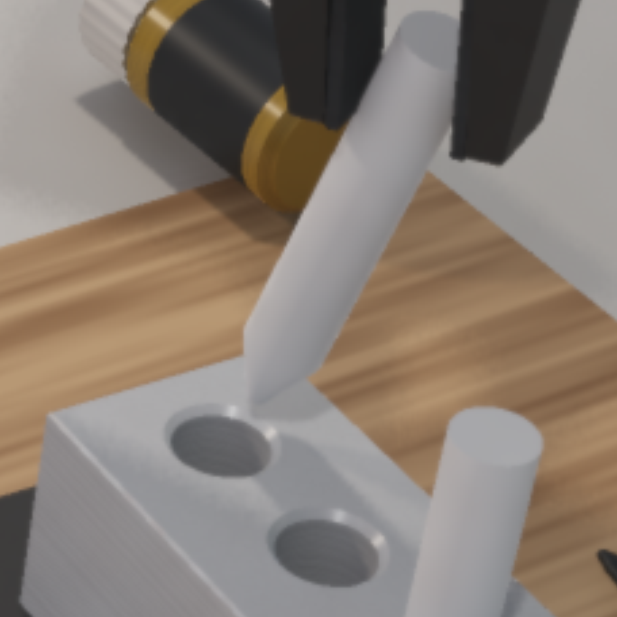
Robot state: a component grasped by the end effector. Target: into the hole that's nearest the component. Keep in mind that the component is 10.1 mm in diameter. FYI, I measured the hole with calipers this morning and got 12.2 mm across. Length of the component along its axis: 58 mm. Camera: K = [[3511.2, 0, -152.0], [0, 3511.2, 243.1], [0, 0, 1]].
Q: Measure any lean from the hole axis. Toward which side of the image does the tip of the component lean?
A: Left

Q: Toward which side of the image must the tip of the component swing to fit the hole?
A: Right

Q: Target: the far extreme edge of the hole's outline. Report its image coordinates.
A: (228, 410)

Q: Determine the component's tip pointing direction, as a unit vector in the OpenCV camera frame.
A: [-0.27, 0.69, 0.67]

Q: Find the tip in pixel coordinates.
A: (256, 396)

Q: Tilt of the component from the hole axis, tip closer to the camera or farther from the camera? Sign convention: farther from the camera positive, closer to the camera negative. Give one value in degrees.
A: 6

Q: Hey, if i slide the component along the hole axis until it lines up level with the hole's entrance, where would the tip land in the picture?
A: (251, 425)

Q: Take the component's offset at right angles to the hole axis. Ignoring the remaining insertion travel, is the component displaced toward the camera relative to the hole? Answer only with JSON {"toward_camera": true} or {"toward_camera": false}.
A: {"toward_camera": false}

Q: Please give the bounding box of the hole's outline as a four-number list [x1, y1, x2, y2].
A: [172, 408, 273, 472]

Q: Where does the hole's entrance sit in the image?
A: (222, 440)
